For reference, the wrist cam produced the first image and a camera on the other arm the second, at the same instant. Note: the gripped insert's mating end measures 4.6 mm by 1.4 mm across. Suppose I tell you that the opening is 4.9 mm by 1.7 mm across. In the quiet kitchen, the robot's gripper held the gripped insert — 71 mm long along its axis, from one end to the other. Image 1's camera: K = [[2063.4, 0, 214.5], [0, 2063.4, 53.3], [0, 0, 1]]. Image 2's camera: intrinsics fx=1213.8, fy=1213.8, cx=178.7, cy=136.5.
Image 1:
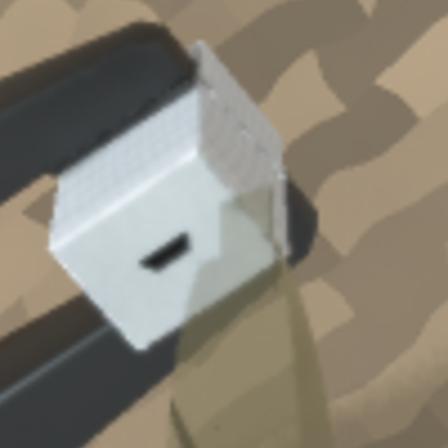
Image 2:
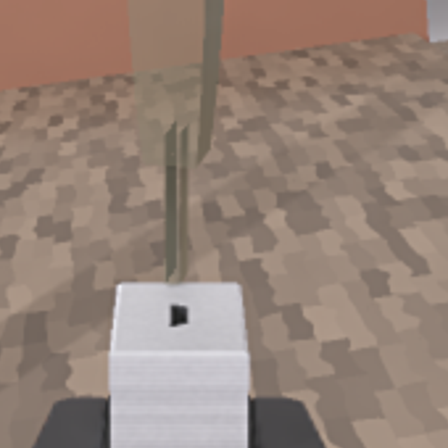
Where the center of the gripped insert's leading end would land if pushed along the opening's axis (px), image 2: (177, 279)
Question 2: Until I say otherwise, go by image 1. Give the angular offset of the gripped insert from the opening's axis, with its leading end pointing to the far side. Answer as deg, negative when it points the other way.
0
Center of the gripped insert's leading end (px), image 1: (248, 199)
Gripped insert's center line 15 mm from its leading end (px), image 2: (177, 137)
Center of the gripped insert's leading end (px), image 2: (177, 278)
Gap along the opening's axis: 0.2 mm
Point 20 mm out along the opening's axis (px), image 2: (179, 112)
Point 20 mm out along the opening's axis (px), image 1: (160, 384)
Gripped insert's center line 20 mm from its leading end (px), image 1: (250, 325)
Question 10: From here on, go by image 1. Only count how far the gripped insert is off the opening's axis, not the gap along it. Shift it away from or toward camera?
Away
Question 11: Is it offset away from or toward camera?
Toward
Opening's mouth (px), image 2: (179, 315)
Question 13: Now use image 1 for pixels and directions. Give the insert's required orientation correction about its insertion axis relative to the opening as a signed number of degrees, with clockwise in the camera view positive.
-14°
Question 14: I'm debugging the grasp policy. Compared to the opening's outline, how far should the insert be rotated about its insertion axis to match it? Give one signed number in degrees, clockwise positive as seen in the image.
-14°
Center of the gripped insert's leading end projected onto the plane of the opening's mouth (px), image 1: (248, 198)
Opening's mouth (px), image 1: (167, 254)
